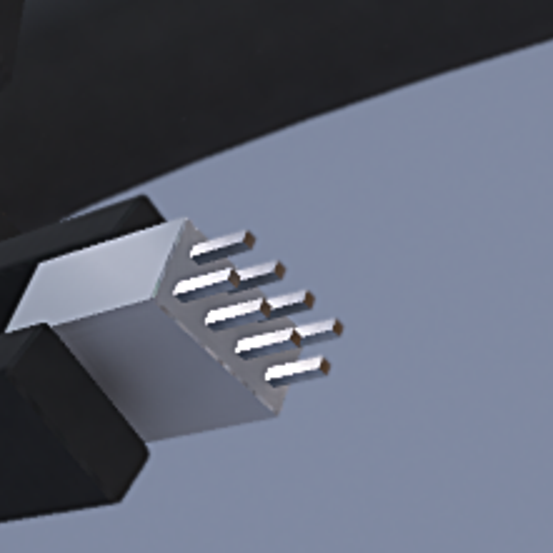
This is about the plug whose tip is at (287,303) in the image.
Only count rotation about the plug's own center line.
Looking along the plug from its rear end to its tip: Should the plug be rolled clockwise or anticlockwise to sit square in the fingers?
Anticlockwise
